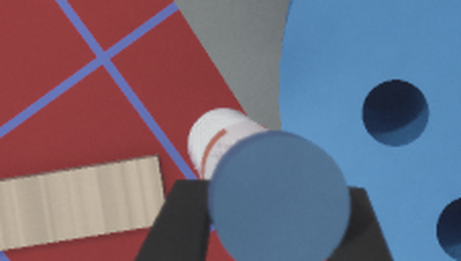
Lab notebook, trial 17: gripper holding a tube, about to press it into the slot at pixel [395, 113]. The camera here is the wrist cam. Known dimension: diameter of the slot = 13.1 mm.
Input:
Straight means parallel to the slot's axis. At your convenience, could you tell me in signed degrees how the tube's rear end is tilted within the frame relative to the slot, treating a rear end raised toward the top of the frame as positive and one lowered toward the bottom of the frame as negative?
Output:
+8°

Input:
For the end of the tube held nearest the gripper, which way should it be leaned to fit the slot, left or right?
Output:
left

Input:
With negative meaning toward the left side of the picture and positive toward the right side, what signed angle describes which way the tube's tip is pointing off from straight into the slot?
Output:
-9°

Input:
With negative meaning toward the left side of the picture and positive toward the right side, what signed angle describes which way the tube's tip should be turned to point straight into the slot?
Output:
+9°

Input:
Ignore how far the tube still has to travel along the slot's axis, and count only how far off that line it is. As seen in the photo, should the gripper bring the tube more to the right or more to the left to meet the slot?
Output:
It should bring it more to the right.

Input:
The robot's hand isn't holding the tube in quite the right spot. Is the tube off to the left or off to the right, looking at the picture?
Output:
It's off to the left.

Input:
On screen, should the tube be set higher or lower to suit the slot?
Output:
higher

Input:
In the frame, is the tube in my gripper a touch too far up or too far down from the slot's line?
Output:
down
